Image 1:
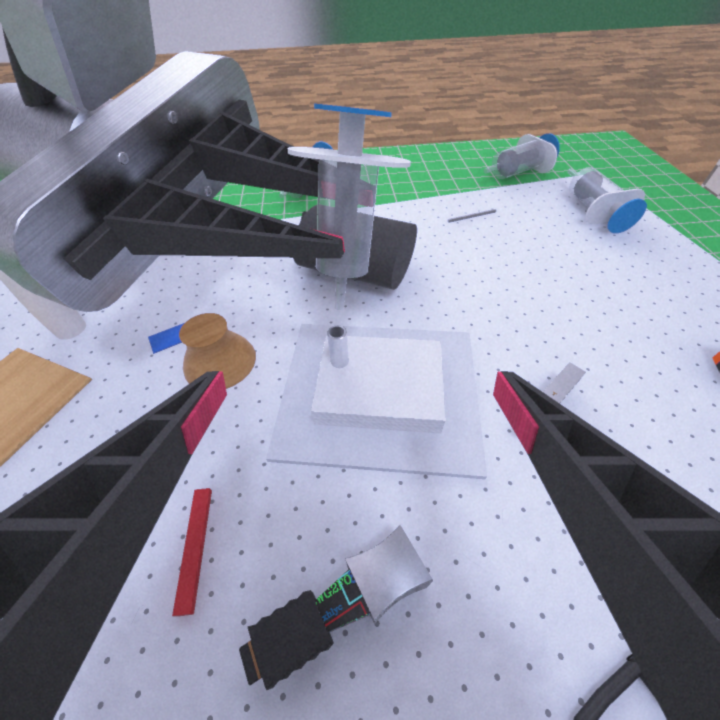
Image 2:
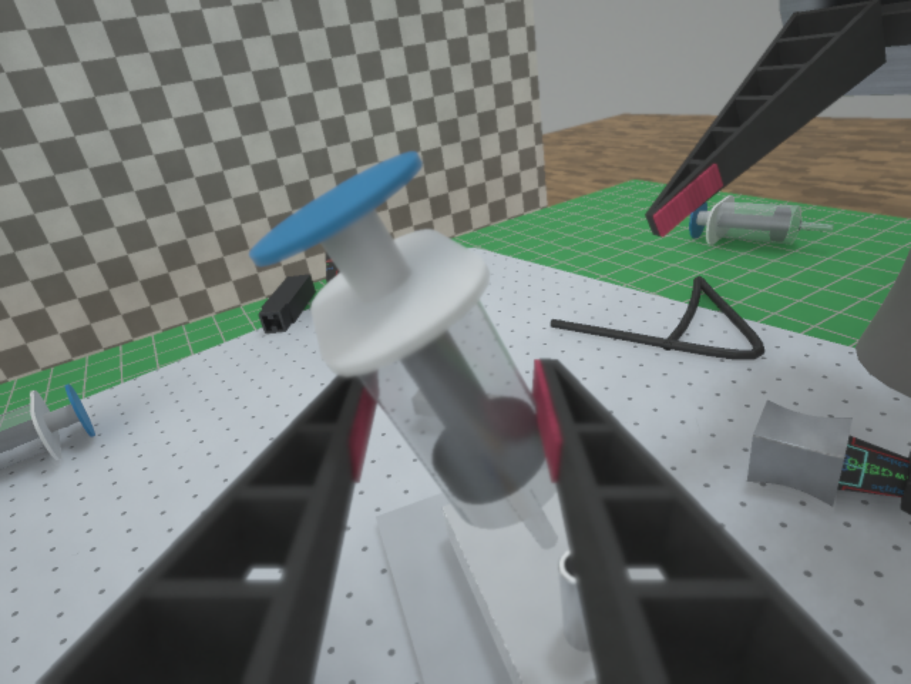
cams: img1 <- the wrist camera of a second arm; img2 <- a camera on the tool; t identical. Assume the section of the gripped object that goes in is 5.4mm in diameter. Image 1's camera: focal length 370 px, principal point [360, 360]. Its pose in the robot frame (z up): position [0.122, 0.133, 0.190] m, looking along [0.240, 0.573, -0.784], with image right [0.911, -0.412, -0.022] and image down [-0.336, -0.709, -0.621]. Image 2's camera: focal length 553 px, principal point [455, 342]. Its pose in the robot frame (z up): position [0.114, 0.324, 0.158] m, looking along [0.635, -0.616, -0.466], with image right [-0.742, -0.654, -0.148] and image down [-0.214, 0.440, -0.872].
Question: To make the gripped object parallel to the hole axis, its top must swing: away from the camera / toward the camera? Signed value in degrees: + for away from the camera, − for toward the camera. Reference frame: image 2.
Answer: +3

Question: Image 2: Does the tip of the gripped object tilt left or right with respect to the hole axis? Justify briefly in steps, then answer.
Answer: Tip at [548, 540]
50 mm back along its center line: [433, 360]
If it were straight, that would be at [527, 330]
The difference has a component of 95.1 px left
At about 5.86 px/mm, that's 95.1 / 5.86 = 16.2 mm
Its top leans asin(16.2 / 50) = 19° that way, so its tip points right
=> Right

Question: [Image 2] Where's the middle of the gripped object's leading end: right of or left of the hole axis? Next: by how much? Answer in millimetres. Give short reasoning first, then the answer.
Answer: Tip at [548, 540], hole at [580, 565]
Gap along the axis ≈ 10.0 mm
Pushed straight in, it lands at [551, 572]
Its miss has a component of 29.7 px left
Scale that way ≈ 4.63 px/mm
Offset = 29.7 / 4.63 = 6.4 mm
=> Left, 6.4 mm

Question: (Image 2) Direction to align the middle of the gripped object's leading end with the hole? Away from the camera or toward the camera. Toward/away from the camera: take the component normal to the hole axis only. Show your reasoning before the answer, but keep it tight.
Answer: Image 2: tip at [548, 540], hole at [580, 565]
Image 1: tip at [339, 308], hole at [336, 331]
Let g be the gap along the axis, d the offset away from image 2's camera, and s the offset to the right in image 2
s ≈ -6.4 mm
In image 2 it looks 4.7 mm out along the axis: 0.64 g + 0.77 d + 0.03 s = 4.7
In image 1 it looks 11.4 mm out along the axis: 0.68 g - 0.44 d - 0.58 s = 11.4
Solving: g = 10.0 mm, d = -2.0 mm
=> Away
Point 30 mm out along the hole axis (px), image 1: [331, 284]
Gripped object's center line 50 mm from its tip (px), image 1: [346, 198]
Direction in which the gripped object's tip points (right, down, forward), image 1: [-0.09, 0.83, 0.55]
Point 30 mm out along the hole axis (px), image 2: [574, 459]
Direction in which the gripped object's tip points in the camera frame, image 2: [0.46, 0.77, 0.44]
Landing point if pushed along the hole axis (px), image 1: [340, 322]

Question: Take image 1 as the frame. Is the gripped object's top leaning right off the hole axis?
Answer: Yes

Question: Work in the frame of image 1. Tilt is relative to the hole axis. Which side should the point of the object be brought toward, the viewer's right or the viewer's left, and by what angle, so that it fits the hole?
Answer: The viewer's right, 8°

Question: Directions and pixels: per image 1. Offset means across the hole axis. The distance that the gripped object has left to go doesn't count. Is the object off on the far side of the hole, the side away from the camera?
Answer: Yes
